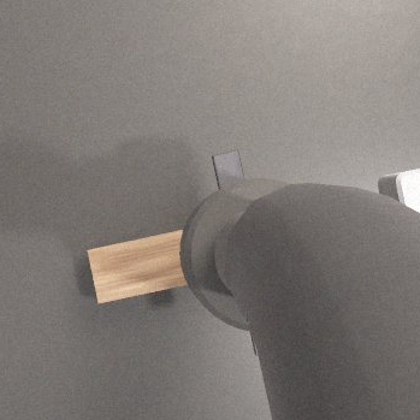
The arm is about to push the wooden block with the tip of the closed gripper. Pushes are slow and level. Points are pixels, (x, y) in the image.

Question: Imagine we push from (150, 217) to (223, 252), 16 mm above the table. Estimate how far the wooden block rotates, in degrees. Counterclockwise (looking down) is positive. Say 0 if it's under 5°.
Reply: -22
